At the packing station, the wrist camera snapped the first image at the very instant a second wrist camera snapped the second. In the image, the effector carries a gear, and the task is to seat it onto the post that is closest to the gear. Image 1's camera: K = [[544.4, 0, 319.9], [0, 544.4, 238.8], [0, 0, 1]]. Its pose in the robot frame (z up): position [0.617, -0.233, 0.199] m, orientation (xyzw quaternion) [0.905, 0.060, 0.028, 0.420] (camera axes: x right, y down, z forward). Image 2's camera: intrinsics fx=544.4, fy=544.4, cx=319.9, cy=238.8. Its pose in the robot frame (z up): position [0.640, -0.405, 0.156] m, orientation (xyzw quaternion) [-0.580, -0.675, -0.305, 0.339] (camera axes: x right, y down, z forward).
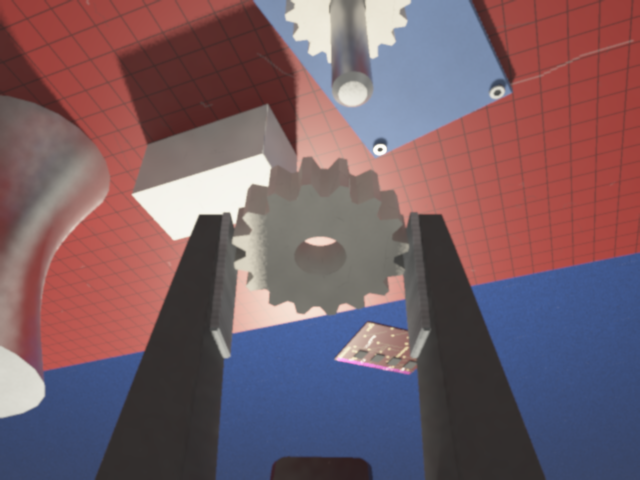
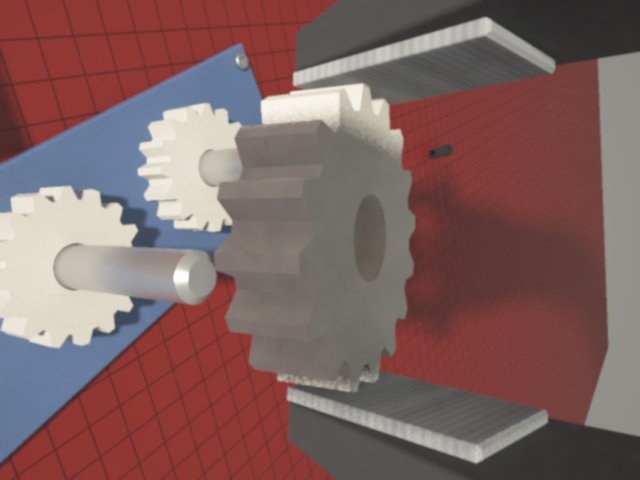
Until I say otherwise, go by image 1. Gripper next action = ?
Swing the gear's tail end 9° to the far side, pivoting on its leading end. Move the gear 10 mm right and 14 mm to the near side. Then guide it straight on.
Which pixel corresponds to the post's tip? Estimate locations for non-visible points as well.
(352, 93)
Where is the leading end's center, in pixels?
(320, 227)
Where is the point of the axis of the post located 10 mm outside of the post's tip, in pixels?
(354, 115)
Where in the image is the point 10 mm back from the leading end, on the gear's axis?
(320, 252)
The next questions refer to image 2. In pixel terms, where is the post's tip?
(202, 277)
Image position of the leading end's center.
(301, 236)
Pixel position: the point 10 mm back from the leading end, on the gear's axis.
(361, 237)
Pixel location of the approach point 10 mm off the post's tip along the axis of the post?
(235, 280)
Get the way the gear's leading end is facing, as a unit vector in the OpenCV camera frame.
[-0.89, -0.02, 0.45]
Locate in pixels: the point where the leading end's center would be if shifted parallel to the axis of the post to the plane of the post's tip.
(146, 233)
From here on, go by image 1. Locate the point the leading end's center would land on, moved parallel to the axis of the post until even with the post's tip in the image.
(320, 134)
